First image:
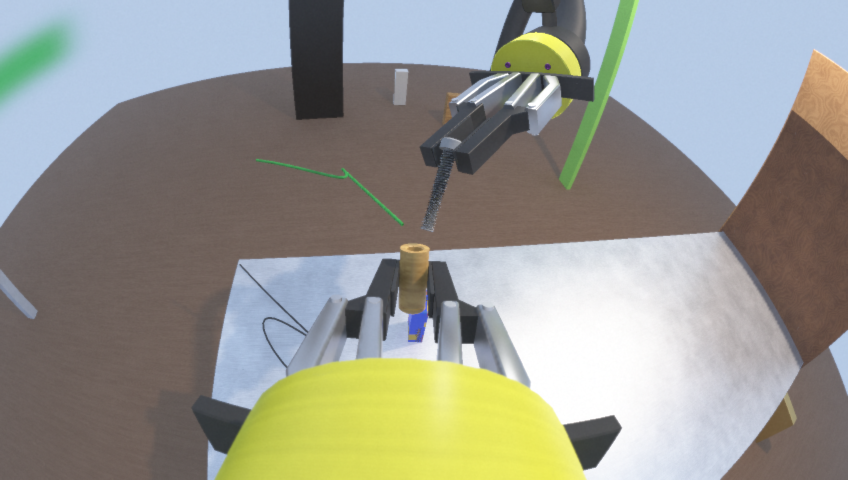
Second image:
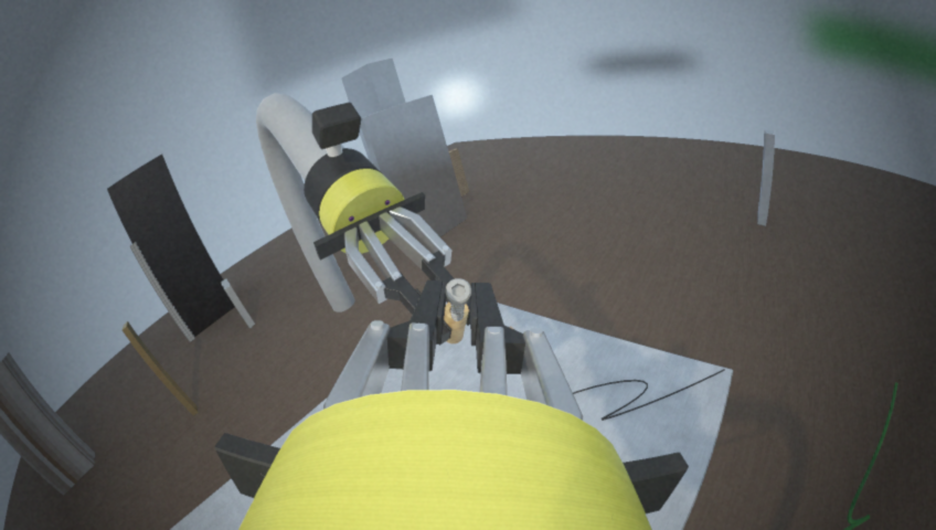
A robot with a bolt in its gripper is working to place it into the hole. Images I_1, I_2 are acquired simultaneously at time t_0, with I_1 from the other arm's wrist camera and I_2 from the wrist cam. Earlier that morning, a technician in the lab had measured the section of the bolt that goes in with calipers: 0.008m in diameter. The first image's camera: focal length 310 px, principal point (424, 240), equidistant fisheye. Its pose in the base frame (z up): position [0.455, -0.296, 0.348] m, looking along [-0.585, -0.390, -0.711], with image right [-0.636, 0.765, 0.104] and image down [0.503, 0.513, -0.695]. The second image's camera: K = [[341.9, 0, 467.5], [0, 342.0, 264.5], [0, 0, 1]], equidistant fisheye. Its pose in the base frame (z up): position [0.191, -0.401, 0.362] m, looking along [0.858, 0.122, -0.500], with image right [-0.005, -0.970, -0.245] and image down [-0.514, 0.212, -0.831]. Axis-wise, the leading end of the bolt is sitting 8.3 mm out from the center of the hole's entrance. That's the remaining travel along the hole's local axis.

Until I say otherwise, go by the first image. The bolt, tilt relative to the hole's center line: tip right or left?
left
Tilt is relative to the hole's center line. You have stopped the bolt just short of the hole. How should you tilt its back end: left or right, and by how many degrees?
Left, 13°
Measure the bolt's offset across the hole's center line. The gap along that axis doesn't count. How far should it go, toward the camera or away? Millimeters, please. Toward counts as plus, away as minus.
+7.0 mm
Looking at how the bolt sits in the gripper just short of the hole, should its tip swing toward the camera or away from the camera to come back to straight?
Its tip should swing 12° away from the camera.
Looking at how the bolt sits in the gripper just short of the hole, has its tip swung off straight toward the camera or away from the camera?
Its tip has swung 12° toward the camera.
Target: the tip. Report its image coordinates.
(426, 229)
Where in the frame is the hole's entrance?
(414, 248)
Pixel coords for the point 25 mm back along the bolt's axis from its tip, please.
(439, 185)
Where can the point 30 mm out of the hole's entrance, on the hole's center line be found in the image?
(417, 191)
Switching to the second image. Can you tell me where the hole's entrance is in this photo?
(456, 309)
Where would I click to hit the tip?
(457, 315)
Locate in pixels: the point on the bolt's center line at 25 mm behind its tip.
(457, 304)
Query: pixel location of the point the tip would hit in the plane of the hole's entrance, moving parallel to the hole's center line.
(456, 321)
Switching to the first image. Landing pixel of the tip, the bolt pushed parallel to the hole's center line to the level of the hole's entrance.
(425, 244)
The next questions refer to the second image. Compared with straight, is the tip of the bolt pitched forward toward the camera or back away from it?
The tip is pitched back away from the camera.
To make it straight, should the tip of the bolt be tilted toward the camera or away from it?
The tip should be tilted 17° toward the camera.
